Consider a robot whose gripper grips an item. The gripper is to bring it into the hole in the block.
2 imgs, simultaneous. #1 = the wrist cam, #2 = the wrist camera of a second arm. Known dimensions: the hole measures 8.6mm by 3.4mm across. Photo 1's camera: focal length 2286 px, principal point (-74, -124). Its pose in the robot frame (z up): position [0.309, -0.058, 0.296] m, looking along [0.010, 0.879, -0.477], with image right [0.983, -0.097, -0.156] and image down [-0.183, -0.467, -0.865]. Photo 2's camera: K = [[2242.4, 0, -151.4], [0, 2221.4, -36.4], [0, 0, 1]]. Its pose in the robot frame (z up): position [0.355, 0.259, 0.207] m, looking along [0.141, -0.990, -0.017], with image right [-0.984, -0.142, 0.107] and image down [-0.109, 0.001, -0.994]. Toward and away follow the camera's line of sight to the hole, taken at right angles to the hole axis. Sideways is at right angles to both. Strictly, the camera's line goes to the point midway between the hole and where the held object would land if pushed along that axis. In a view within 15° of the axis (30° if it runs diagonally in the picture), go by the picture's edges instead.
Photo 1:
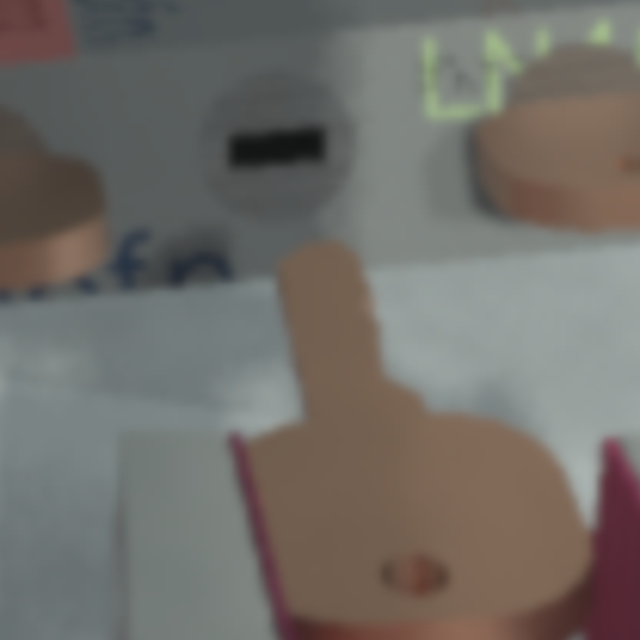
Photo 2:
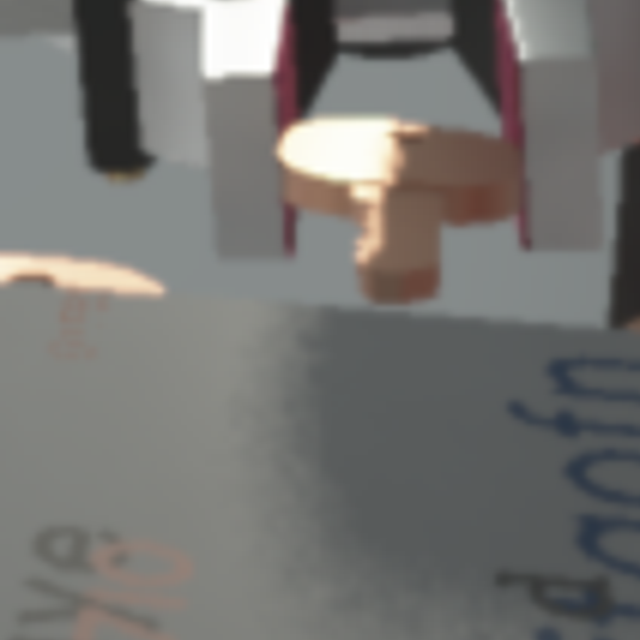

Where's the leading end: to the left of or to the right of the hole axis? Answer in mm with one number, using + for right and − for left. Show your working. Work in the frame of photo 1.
Leading end at (325, 257), hole at (276, 147)
Gap along the axis ≈ 25.7 mm
Pushed straight in, it lands at (276, 148)
Its miss has a component of 0.5 px left
Scale that way ≈ 11.47 px/mm
Offset = 0.5 / 11.47 = 0.0 mm
Answer: 0.0
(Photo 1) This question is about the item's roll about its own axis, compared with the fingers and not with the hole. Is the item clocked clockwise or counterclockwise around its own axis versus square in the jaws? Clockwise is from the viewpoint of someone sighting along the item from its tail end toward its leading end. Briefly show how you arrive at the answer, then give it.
Across its leading end, its midline runs from (310, 258) to (341, 256)
Square in the fingers, that would run from (310, 256) to (341, 257)
So it's rolled about 6° counterclockwise
Answer: Counterclockwise
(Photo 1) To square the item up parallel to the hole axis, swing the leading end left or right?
Left
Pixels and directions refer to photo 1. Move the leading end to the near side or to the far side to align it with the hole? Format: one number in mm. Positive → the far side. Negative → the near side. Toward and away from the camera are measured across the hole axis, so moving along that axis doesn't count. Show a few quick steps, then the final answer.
Photo 1: leading end at (325, 257), hole at (276, 147)
Photo 2: leading end at (386, 287), hole at (388, 444)
Let g be the gap along the axis, d the offset away from photo 1's camera, and s the offset to the right in photo 1
s ≈ 0.0 mm
In photo 1 it looks 9.1 mm out along the axis: 0.35 g + 0.94 d = 9.1
In photo 2 it looks 12.1 mm out along the axis: 0.47 g - 0.81 d + 0.34 s = 12.1
Solving: g = 25.8 mm, d = 0.1 mm
Answer: -0.1
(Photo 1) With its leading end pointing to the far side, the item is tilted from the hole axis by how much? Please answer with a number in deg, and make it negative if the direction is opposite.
-5
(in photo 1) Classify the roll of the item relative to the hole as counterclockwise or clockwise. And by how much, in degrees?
1 degree clockwise
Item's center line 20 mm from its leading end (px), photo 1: (362, 397)
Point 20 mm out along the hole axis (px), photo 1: (313, 229)
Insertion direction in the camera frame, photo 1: [0.00, -0.21, 0.98]
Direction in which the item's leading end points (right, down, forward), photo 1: [0.04, -0.32, 0.95]
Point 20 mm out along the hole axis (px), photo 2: (386, 318)
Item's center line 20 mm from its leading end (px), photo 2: (394, 217)
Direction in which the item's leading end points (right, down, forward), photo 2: [-0.26, 0.17, -0.95]
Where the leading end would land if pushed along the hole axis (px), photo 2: (388, 445)
